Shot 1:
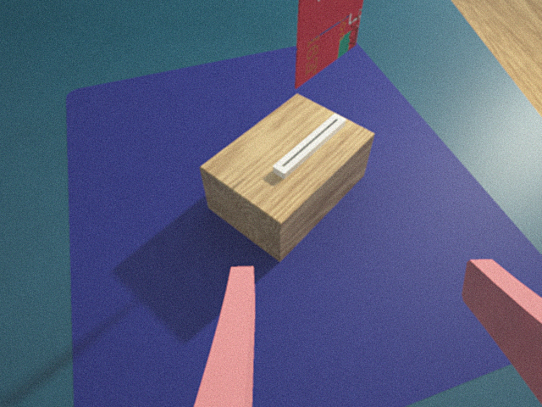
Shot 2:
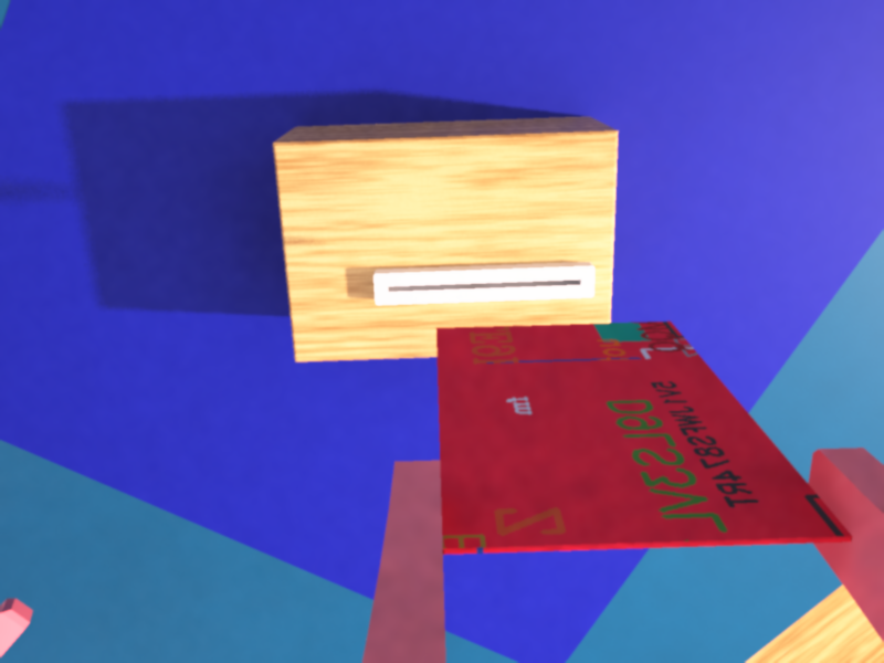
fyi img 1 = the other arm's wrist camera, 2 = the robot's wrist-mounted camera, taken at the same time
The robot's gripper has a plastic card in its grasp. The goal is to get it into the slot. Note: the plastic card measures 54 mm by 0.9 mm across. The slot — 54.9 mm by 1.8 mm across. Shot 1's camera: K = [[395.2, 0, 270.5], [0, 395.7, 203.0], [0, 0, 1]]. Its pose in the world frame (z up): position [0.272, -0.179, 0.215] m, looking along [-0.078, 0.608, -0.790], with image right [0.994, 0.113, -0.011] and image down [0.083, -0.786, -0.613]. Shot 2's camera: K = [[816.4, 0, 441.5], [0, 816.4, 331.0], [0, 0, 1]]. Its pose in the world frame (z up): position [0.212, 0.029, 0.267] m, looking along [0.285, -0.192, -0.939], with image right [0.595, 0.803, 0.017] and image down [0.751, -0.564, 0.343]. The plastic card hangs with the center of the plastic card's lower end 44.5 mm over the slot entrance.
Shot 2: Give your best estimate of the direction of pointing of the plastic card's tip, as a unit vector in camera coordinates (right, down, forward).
[-0.02, -0.34, 0.94]
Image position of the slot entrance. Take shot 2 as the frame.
(484, 285)
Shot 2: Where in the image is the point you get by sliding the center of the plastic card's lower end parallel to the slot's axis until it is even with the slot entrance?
(530, 272)
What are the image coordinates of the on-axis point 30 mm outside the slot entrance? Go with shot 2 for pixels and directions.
(492, 320)
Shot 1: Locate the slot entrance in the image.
(311, 141)
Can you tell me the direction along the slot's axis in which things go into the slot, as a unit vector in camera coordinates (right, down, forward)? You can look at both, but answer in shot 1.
[0.01, 0.61, 0.79]
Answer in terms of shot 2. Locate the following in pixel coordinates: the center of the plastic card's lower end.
(553, 326)
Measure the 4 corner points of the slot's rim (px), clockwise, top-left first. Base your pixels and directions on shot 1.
(281, 165), (335, 118), (338, 120), (284, 166)
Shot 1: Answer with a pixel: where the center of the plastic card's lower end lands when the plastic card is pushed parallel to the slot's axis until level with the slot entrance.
(319, 128)
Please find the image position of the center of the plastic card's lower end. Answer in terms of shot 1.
(326, 66)
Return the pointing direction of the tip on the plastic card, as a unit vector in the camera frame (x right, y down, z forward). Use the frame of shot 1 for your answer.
[0.01, 0.61, 0.79]
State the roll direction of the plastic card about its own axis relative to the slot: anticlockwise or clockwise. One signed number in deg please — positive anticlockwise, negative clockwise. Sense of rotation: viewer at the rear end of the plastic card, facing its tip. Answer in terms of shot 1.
0
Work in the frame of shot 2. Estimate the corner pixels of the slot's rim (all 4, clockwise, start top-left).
(389, 286), (579, 279), (579, 285), (389, 292)
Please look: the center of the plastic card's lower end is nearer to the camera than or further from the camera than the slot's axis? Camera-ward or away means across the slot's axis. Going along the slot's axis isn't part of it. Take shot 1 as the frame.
further
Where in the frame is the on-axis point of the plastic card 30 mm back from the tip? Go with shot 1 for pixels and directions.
(333, 10)
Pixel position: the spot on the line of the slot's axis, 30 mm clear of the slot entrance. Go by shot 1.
(315, 101)
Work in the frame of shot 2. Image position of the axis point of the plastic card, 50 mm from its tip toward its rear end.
(595, 423)
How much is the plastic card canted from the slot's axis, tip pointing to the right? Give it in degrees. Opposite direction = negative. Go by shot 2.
0
